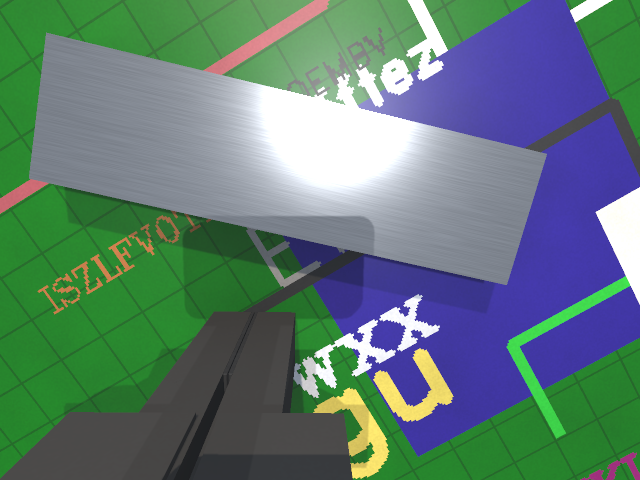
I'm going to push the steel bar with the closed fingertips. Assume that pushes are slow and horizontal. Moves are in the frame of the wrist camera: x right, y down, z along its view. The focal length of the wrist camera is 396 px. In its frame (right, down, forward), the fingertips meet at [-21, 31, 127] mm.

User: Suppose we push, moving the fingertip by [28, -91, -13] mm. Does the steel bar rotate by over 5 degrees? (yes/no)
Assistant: yes

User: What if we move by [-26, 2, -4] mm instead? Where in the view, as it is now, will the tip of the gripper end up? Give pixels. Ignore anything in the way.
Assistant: [169, 347]

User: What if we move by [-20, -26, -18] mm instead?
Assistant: [170, 261]
